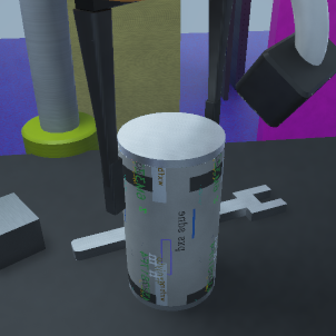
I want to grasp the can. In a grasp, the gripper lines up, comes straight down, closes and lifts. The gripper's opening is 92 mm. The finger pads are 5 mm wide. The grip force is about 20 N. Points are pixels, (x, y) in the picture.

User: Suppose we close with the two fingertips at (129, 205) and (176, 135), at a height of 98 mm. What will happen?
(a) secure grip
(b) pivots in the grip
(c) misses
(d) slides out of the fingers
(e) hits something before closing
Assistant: a
